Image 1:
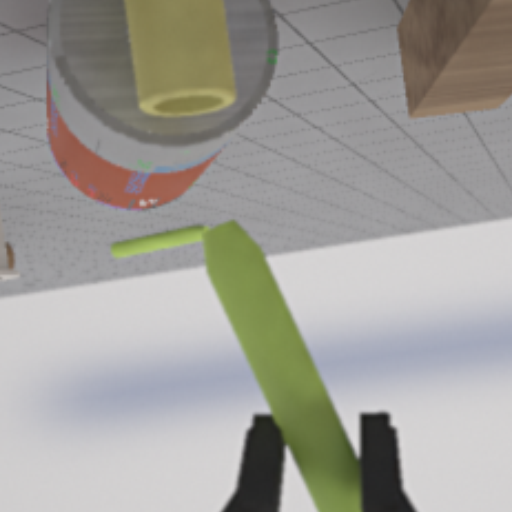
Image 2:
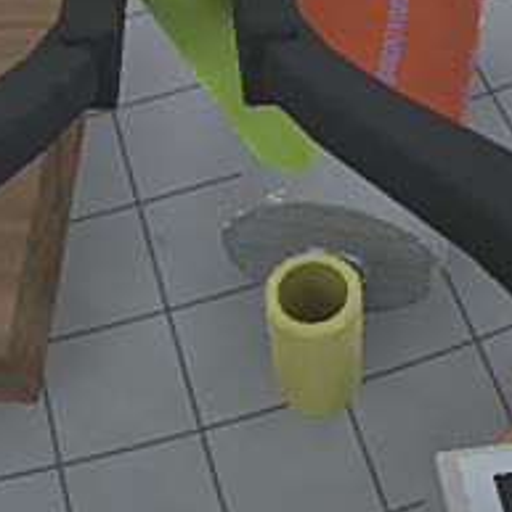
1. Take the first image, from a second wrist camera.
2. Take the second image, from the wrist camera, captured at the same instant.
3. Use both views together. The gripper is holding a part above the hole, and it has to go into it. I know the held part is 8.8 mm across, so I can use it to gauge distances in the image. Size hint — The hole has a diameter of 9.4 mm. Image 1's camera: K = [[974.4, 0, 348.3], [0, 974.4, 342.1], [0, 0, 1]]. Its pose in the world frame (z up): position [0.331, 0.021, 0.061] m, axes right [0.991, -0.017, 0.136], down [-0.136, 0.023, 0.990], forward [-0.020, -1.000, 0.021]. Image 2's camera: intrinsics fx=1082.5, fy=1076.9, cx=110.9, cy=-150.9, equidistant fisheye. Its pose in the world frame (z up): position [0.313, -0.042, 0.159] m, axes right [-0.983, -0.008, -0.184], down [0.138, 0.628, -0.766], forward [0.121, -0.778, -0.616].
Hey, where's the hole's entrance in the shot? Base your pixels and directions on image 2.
(312, 292)

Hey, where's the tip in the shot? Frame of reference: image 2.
(297, 155)

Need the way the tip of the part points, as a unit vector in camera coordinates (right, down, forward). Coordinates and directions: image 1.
[-0.42, -0.91, -0.03]

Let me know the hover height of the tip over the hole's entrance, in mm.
15 mm

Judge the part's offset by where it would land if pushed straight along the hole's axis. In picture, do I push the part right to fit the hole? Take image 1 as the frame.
No

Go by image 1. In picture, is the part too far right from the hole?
Yes

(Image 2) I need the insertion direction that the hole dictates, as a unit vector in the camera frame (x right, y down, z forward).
[0.18, 0.77, 0.62]

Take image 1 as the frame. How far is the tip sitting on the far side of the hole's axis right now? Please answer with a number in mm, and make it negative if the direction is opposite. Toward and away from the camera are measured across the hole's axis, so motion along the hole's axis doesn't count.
12

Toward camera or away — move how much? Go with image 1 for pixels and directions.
12 mm toward the camera.

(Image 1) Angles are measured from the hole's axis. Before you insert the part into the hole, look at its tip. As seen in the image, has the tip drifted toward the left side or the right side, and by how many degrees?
The left side, 17 degrees

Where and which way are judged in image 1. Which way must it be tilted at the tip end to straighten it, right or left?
right

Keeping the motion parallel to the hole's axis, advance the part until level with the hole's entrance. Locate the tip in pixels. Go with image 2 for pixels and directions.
(303, 216)

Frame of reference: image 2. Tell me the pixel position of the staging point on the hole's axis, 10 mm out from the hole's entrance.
(309, 256)

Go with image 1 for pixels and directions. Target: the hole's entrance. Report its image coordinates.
(188, 104)

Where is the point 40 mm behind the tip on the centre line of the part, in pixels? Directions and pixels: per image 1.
(334, 476)

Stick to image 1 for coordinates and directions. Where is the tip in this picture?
(218, 227)

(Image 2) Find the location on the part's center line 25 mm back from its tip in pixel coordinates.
(218, 39)

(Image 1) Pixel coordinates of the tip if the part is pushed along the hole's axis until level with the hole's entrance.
(204, 123)

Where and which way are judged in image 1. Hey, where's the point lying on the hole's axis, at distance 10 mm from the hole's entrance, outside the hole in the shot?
(199, 179)

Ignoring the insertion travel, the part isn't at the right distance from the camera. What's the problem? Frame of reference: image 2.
It's too far from the camera.

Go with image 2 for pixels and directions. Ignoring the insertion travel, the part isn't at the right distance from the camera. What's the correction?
Bring it closer to the camera.
